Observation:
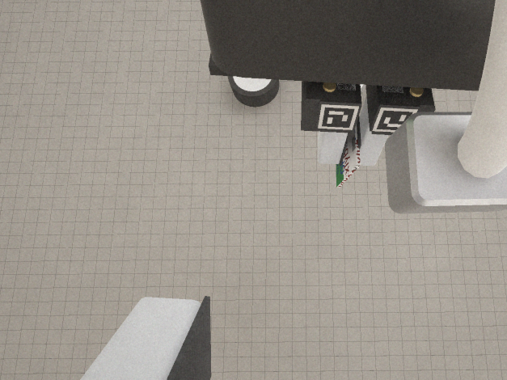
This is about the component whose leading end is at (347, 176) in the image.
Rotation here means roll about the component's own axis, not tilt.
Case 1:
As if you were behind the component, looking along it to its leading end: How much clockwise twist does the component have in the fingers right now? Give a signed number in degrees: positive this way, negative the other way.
-16

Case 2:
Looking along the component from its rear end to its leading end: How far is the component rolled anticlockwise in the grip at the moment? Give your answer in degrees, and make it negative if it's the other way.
16

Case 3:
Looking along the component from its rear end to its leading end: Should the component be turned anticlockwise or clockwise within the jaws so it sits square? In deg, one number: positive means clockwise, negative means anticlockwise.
16
